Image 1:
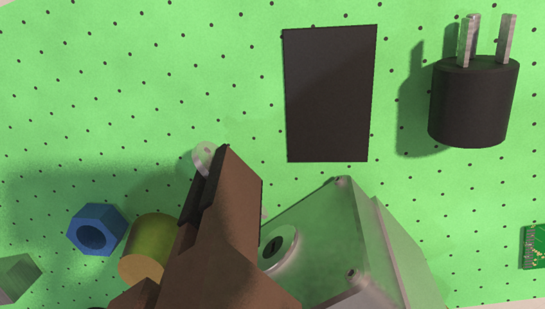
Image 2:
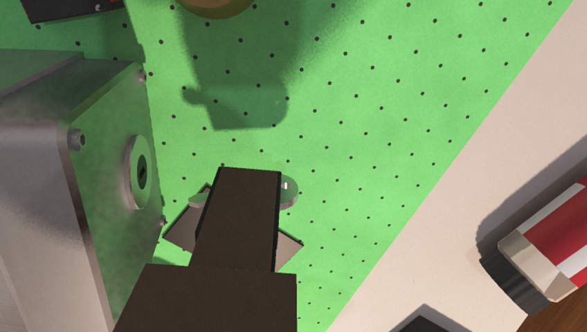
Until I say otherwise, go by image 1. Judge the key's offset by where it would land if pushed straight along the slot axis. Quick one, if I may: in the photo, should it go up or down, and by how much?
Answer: Down, 7.5 mm

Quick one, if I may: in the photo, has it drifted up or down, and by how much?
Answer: Up, 7.5 mm

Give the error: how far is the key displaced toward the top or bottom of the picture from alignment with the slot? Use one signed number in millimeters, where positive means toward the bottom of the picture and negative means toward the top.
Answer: -7.5 mm

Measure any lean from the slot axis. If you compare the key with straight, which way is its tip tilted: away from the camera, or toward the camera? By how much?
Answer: Toward the camera, 8 degrees

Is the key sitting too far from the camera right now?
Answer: No

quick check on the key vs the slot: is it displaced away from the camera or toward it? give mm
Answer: toward the camera, 8.6 mm

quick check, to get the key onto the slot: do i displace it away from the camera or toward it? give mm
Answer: away from the camera, 8.6 mm

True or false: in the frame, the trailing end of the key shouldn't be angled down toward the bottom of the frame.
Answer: False

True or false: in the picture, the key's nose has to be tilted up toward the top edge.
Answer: True
